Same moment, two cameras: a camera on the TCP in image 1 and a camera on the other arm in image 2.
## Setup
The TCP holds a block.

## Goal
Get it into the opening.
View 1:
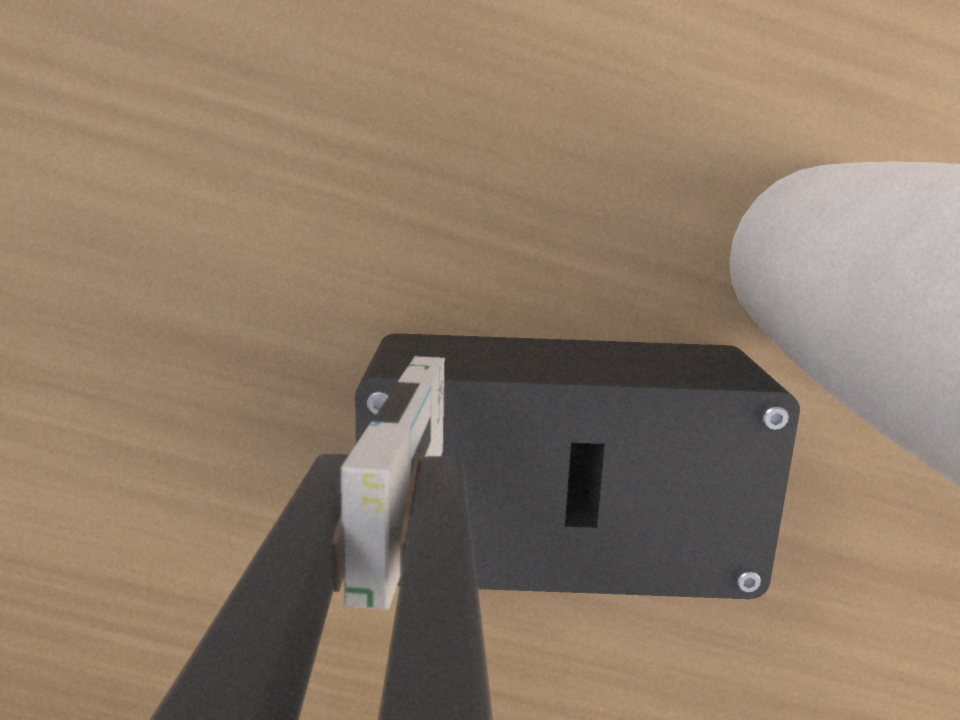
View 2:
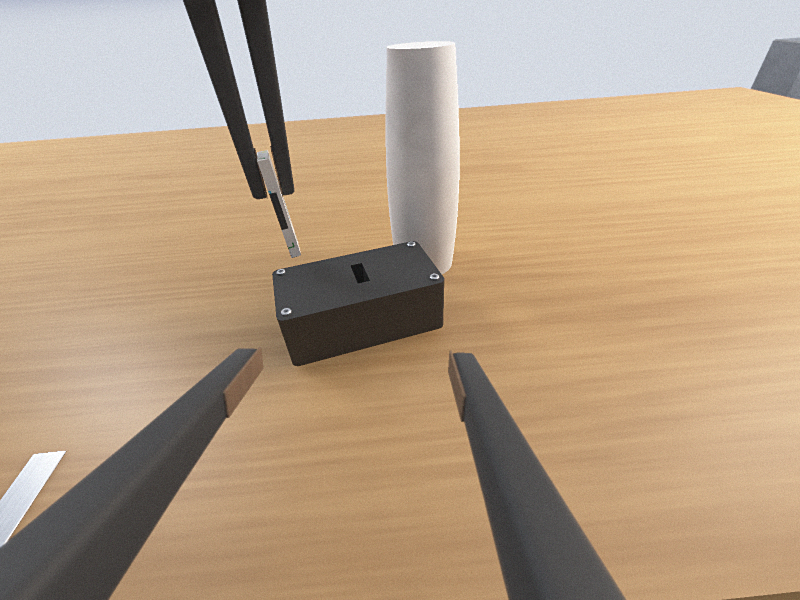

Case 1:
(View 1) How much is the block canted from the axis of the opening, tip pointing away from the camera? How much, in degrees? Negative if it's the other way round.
3
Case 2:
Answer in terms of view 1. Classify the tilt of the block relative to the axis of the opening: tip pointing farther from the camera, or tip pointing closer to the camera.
farther
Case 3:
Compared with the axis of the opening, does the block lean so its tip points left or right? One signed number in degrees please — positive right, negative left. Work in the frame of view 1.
3
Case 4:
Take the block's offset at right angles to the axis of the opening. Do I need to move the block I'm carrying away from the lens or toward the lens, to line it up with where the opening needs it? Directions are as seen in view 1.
I need to move it away from the lens.
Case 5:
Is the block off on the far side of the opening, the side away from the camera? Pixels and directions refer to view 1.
No
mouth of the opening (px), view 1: (584, 486)
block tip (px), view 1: (429, 403)
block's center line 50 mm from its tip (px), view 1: (376, 515)
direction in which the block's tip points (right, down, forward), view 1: [0.08, -0.24, 0.97]
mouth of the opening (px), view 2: (359, 272)
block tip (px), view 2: (295, 250)
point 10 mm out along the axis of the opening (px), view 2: (357, 258)
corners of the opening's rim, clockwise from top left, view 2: (350, 265), (361, 262), (370, 280), (357, 283)
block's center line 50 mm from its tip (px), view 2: (267, 168)
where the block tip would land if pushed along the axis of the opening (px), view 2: (299, 265)
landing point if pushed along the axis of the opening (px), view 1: (433, 384)
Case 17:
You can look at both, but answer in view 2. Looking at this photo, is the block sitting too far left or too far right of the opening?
It's sitting too far left.
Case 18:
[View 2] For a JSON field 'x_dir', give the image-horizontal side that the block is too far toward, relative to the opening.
left
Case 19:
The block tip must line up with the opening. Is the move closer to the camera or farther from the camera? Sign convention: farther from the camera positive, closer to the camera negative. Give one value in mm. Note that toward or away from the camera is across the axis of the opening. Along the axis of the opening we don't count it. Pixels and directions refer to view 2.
-20.9
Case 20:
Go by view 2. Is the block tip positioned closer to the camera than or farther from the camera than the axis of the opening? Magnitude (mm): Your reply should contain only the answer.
farther, 20.9 mm
